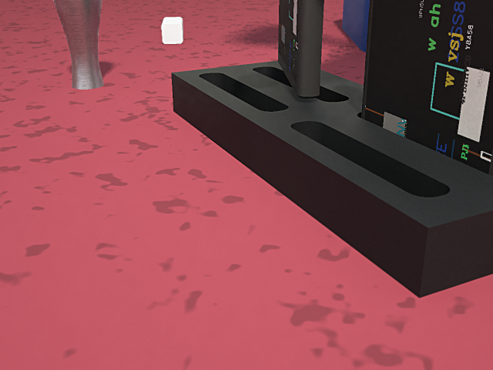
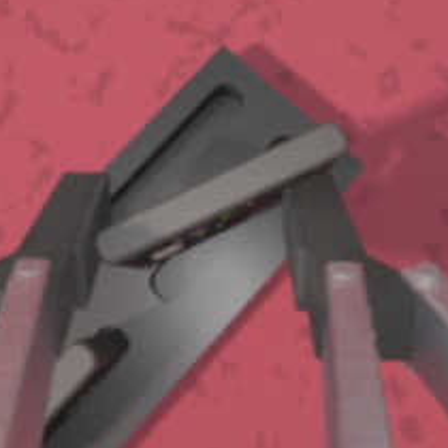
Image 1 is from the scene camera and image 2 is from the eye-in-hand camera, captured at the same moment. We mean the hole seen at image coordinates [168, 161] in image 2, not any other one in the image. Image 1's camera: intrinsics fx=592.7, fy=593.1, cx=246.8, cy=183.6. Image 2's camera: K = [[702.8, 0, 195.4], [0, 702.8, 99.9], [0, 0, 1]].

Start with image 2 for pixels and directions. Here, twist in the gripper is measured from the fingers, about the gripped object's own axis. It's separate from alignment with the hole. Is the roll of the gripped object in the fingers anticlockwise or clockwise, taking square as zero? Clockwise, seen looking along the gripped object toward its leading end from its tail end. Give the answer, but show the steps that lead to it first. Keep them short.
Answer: Across its leading end, its midline runs from (136, 259) to (310, 175)
Square in the fingers, that would run from (127, 216) to (321, 217)
So it's rolled about 26° anticlockwise
Answer: anticlockwise
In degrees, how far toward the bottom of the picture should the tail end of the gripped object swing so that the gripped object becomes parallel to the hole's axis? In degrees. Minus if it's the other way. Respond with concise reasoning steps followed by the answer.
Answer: Leading end at (224, 217)
50 mm back along its center line: (222, 197)
If it were straight, that would be at (223, 195)
The difference has a component of 2.3 px toward the bottom of the picture
At about 4.2 px/mm, that's 2.3 / 4.2 = 0.5 mm
Its tail end leans asin(0.5 / 50) = 1° that way, so its leading end points toward the top of the picture
Answer: -1
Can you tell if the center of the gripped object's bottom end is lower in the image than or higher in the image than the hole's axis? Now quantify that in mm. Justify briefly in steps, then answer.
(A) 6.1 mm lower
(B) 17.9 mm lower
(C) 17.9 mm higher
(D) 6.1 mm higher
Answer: Leading end at (224, 217), hole at (168, 161)
Gap along the axis ≈ 2.1 mm
Pushed straight in, it lands at (224, 217)
Its miss has a component of 56.9 px toward the bottom of the picture
Scale that way ≈ 3.18 px/mm
Offset = 56.9 / 3.18 = 17.9 mm
Answer: B
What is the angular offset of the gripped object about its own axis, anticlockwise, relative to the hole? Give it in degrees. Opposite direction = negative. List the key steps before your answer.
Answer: Across its leading end, its midline runs from (136, 259) to (310, 175)
Matched to the hole, that would run from (157, 290) to (287, 146)
So it's rolled about 22° clockwise
Answer: -22
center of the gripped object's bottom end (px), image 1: (296, 78)
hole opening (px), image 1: (239, 89)
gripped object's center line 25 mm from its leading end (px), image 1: (298, 14)
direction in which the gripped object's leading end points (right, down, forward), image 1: [0.00, 0.91, 0.41]
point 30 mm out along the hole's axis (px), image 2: (159, 141)
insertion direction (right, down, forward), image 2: [0.04, 0.26, 0.96]
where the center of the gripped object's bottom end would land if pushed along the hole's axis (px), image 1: (296, 83)
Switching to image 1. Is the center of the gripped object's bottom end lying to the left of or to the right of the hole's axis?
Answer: right
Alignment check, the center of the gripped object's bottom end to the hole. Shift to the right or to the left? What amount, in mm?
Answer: left, 22.6 mm
